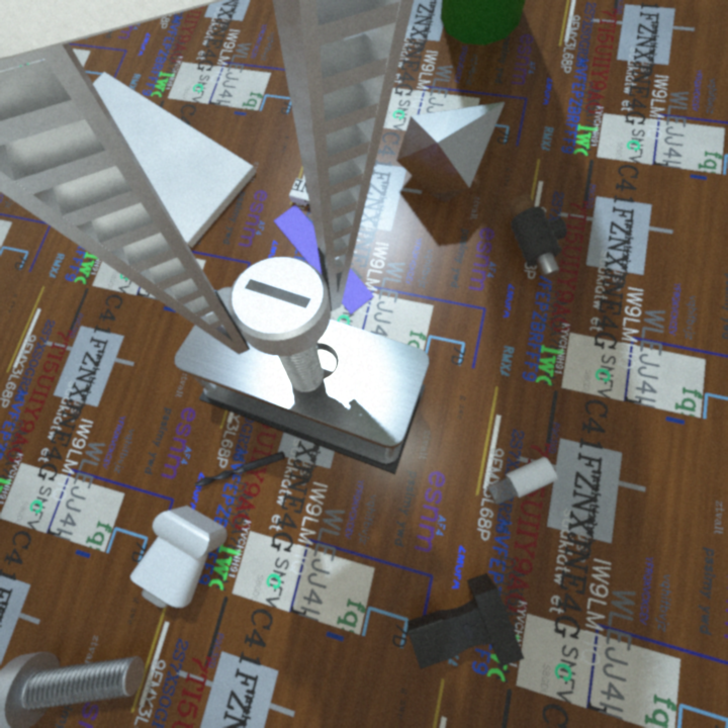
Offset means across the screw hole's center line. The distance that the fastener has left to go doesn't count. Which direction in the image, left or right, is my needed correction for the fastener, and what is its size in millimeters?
Right, 9 mm
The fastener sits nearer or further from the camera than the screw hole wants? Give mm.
Nearer, 8 mm.
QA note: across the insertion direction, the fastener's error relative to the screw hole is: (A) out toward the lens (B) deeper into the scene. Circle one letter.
A
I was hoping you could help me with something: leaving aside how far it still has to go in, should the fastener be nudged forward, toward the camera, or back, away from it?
back
